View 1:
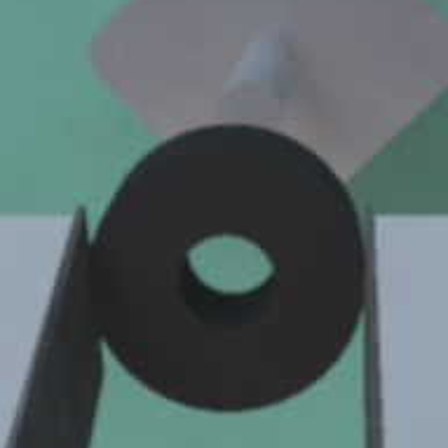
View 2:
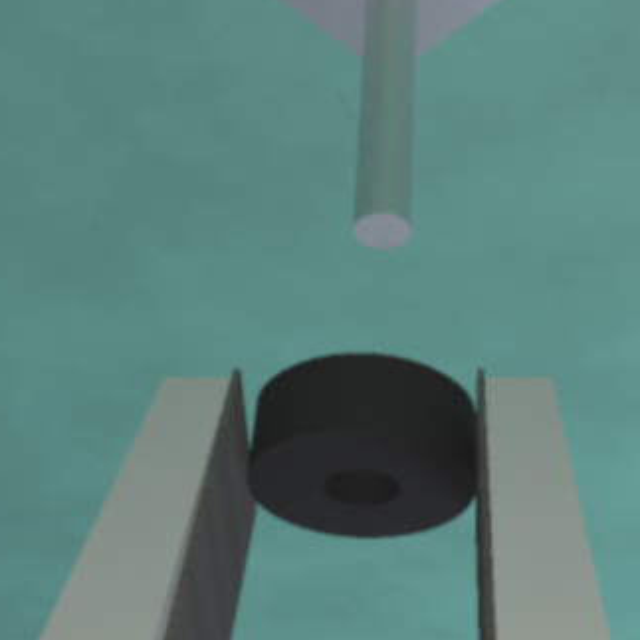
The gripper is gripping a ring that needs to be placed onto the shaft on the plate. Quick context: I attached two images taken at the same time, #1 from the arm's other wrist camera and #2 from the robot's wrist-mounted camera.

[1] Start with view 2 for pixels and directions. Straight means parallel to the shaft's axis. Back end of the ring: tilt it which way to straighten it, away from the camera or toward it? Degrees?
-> Away from the camera, 3°

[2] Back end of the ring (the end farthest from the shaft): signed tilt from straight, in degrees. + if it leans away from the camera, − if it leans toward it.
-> -3°

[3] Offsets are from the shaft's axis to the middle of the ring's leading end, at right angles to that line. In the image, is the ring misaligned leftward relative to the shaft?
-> Yes

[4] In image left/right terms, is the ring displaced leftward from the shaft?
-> Yes

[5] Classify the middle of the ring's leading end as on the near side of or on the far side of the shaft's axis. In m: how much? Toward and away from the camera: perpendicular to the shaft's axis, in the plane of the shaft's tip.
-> 0.0067 m to the near side

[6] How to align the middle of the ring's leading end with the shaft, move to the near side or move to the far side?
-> Far side
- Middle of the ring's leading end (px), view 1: (233, 250)
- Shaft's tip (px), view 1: (248, 114)
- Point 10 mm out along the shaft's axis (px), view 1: (241, 131)
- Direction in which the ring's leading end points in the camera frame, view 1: [-0.01, -0.21, 0.98]
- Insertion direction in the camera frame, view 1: [0.00, -0.15, 0.99]
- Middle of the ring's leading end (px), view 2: (366, 412)
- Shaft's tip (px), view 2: (382, 231)
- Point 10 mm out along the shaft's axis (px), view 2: (379, 307)
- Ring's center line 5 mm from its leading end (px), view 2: (363, 459)
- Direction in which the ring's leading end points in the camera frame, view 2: [0.01, -0.80, 0.60]
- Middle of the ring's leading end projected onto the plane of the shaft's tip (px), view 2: (376, 192)
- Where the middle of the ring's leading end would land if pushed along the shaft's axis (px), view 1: (252, 183)

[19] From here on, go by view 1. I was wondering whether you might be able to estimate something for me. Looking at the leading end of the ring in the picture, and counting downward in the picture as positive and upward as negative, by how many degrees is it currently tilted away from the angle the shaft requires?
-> -3°

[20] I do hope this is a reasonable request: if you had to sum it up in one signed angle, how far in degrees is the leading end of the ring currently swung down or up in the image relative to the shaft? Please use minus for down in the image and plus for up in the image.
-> +3°
